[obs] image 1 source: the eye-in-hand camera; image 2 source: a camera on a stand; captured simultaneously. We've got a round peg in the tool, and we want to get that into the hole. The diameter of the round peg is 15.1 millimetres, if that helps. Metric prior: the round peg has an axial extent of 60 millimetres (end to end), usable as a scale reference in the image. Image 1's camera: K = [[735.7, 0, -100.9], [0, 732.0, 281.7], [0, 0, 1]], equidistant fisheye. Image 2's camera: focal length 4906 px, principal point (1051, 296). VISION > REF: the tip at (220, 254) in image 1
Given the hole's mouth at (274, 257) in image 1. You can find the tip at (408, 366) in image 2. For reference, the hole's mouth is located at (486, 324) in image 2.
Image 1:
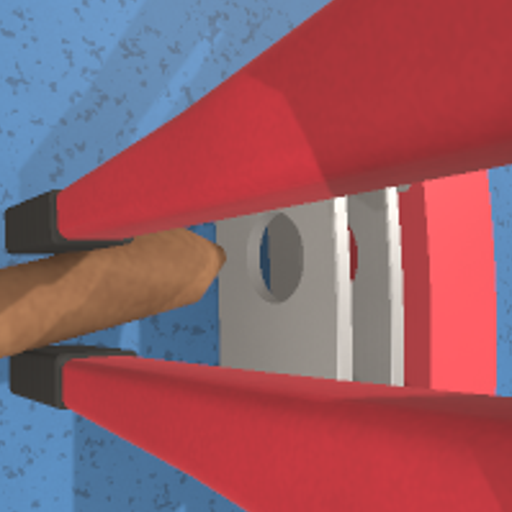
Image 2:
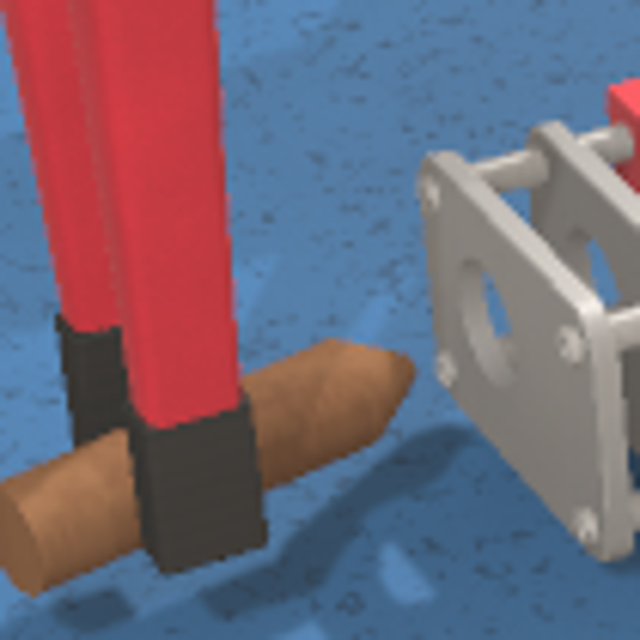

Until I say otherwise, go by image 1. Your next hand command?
Swing the round peg's back end 12 degrees toward the top of the picture, pivoting on its tip. Move the round peg 4 mm nearer to the camera. Then guide it straight in.
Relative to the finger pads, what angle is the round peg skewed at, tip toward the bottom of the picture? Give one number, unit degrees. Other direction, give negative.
-12
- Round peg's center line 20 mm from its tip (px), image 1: (135, 277)
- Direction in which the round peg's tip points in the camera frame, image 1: [0.96, -0.23, 0.18]
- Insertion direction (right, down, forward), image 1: [0.98, -0.02, 0.19]
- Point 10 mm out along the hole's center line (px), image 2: (416, 344)
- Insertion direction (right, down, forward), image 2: [0.87, -0.26, 0.41]
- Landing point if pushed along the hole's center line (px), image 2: (486, 344)
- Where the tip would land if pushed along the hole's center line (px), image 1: (263, 254)
